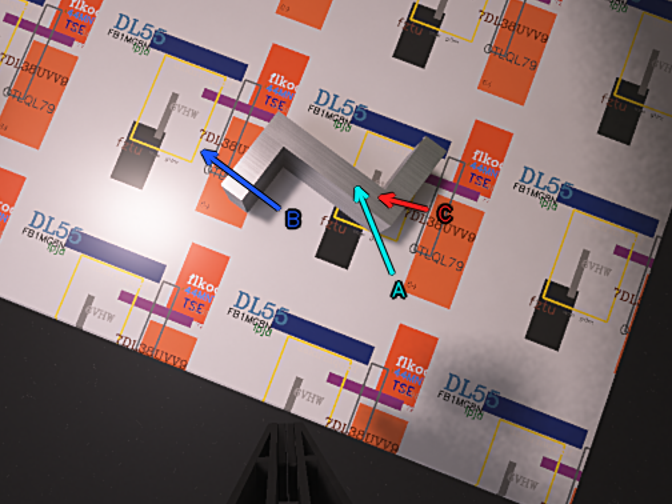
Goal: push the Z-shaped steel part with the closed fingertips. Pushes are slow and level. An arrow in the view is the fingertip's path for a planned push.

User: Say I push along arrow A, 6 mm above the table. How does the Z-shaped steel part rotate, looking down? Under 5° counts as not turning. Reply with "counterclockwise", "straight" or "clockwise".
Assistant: counterclockwise
